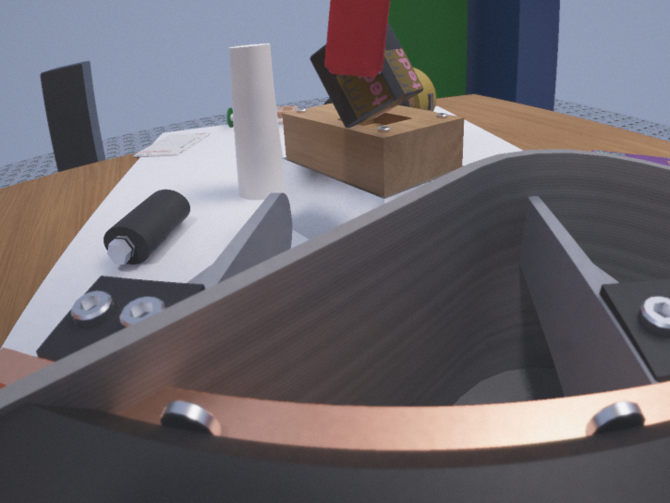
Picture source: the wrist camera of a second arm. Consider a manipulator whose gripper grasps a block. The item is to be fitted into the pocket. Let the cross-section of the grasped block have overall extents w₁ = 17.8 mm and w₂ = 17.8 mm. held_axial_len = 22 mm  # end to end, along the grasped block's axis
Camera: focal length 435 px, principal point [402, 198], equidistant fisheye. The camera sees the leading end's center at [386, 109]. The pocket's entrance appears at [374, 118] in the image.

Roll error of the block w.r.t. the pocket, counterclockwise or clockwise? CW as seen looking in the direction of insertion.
counterclockwise
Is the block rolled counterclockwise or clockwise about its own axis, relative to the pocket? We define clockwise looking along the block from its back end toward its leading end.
counterclockwise
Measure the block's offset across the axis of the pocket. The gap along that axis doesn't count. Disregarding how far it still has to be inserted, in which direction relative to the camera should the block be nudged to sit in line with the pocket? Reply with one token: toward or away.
away
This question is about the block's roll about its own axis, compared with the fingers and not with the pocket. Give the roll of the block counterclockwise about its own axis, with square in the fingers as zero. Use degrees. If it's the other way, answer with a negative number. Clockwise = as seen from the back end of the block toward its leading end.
-26
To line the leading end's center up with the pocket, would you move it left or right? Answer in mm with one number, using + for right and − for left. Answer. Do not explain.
-3.6
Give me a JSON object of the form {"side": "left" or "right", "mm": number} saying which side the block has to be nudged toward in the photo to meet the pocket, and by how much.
{"side": "left", "mm": 3.6}
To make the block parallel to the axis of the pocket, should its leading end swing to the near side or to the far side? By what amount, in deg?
far side, 17°
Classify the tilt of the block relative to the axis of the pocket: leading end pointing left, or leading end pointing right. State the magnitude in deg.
right, 26°
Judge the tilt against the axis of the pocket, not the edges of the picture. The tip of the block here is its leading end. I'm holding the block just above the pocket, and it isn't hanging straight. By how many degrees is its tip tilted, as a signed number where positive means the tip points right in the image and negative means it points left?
26°
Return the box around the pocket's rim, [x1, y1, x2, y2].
[334, 110, 414, 128]
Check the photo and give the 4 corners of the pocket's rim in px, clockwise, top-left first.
[334, 119], [376, 110], [414, 118], [372, 128]
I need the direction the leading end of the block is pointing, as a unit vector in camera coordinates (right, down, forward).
[0.46, 0.88, 0.12]
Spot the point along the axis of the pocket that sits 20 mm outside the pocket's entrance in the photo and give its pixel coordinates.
[373, 60]
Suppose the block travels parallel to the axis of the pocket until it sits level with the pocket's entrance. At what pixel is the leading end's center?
[386, 142]
